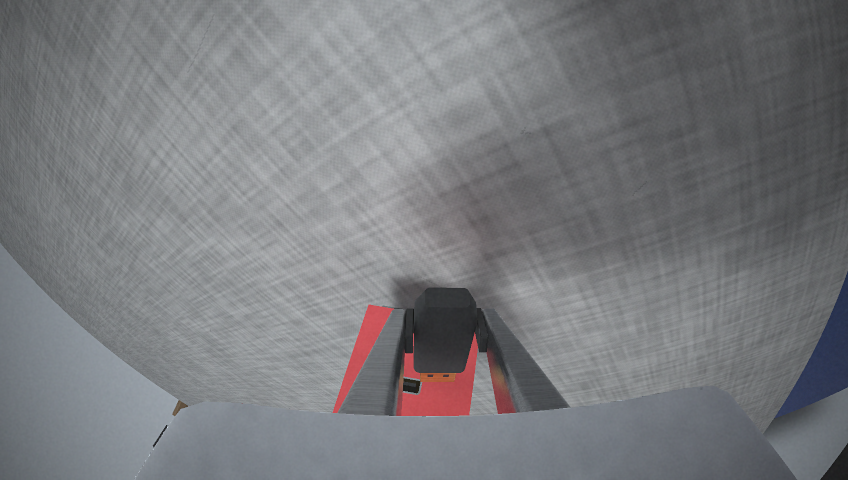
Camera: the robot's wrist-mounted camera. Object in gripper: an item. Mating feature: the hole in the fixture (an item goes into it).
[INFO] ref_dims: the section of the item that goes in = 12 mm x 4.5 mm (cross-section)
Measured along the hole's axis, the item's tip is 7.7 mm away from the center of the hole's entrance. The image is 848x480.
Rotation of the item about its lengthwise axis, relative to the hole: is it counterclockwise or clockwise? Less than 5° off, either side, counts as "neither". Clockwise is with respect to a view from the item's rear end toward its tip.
Counterclockwise
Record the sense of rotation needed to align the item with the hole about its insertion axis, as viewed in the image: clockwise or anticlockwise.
clockwise
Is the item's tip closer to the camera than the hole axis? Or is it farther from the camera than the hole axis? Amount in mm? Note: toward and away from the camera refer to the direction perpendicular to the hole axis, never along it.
Closer, 0.3 mm
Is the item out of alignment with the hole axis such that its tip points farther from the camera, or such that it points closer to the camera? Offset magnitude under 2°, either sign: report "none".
none
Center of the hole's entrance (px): (402, 384)
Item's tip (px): (437, 376)
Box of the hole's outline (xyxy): [384, 375, 420, 393]
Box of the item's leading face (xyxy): [420, 370, 454, 382]
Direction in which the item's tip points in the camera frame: [-0.03, 0.72, 0.69]
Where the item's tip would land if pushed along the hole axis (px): (436, 385)
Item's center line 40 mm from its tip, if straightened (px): (443, 313)
